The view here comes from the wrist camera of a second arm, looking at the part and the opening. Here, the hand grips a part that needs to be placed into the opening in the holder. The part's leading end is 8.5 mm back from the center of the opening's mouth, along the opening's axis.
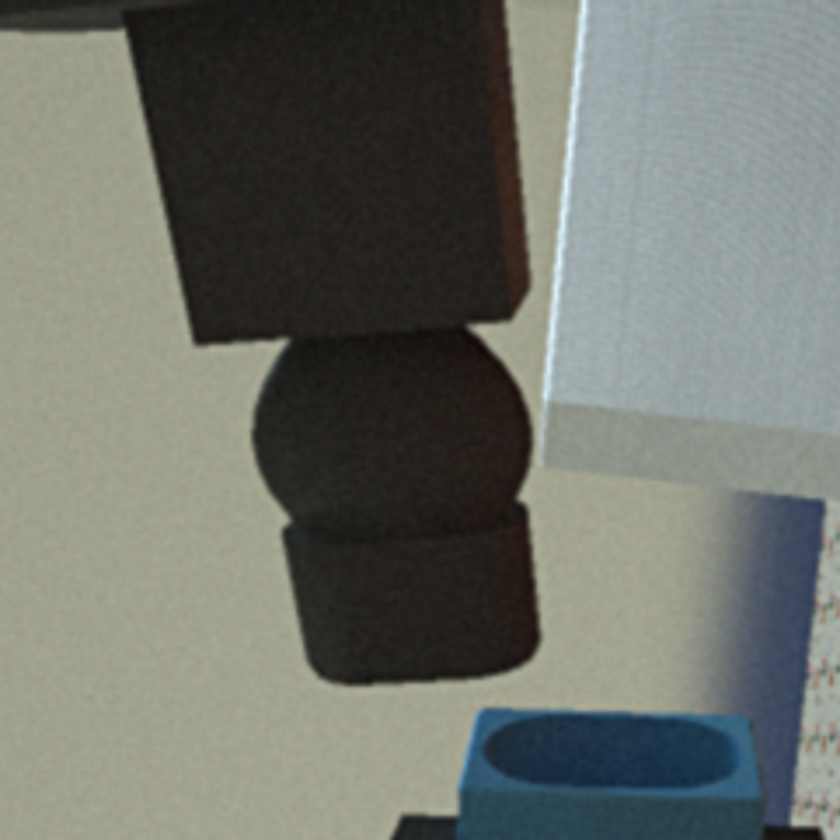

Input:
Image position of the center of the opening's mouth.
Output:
(612, 750)

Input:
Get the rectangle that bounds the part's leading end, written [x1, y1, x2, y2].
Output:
[314, 631, 536, 686]

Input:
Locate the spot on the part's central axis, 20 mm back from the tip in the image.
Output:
(390, 423)

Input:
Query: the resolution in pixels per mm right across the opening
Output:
11.1

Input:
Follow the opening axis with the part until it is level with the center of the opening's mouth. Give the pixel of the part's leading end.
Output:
(429, 745)

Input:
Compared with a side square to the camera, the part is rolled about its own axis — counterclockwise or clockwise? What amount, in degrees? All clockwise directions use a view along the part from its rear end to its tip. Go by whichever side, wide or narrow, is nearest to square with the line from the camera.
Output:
Clockwise, 12°

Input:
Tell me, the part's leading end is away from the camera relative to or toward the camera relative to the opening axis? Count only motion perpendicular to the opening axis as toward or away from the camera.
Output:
Away

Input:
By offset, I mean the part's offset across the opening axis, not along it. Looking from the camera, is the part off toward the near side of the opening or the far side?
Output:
Far side

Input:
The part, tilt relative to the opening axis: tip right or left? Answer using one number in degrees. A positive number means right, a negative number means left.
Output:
6

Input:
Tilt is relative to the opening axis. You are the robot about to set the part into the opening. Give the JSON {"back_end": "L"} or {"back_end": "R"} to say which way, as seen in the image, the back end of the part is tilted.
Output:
{"back_end": "L"}

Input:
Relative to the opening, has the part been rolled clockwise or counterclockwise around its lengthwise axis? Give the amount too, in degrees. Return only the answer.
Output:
Clockwise, 1°

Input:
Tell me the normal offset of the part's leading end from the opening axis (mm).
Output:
17 mm
